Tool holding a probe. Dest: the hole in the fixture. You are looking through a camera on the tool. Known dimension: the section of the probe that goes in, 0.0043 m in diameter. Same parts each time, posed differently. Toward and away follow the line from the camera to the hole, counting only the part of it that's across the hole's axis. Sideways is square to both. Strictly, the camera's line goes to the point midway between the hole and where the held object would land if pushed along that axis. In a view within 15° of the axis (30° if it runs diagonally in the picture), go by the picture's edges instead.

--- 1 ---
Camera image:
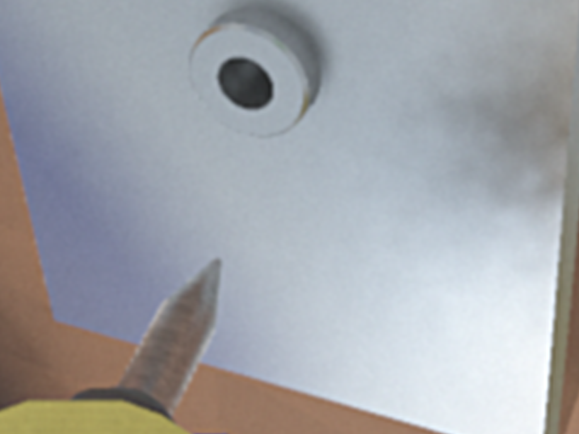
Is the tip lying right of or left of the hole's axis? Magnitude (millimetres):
right, 7.1 mm
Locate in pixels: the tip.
(218, 260)

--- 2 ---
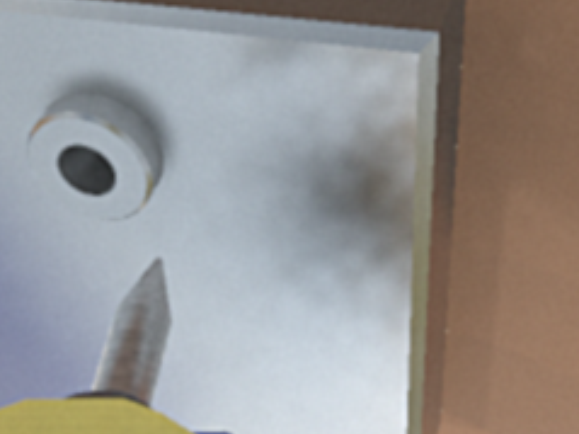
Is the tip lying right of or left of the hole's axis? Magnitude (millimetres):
right, 8.9 mm
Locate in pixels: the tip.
(158, 260)
